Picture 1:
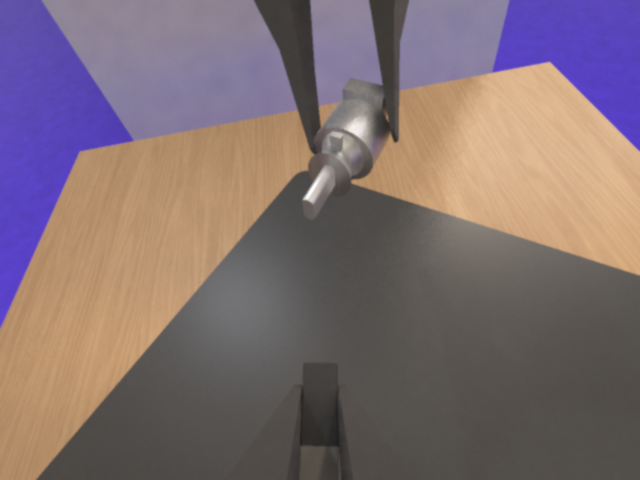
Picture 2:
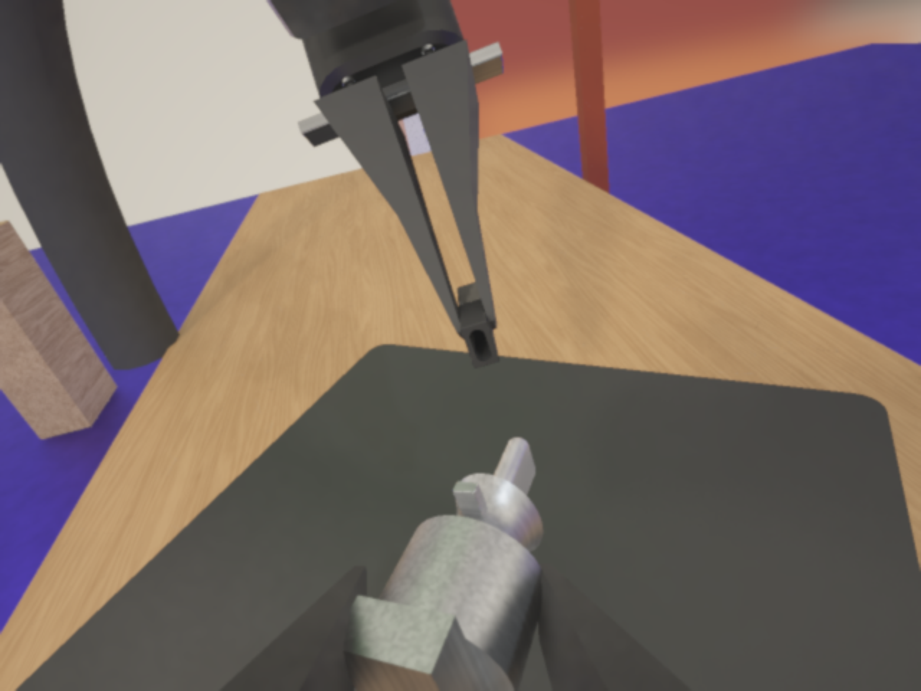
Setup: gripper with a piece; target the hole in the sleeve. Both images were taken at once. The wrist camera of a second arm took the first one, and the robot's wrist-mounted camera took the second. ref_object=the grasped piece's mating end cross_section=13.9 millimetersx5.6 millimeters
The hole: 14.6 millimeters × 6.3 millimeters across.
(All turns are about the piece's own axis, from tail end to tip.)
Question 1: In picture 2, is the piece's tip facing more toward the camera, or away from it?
away
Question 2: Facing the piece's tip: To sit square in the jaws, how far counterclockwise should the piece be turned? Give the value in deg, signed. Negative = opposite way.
+18
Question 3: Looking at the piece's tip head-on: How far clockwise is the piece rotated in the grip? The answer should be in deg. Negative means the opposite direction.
+18
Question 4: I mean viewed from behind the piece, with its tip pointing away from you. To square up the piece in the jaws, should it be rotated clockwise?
yes
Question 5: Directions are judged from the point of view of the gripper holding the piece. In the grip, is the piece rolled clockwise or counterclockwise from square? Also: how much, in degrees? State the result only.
counterclockwise, 18°
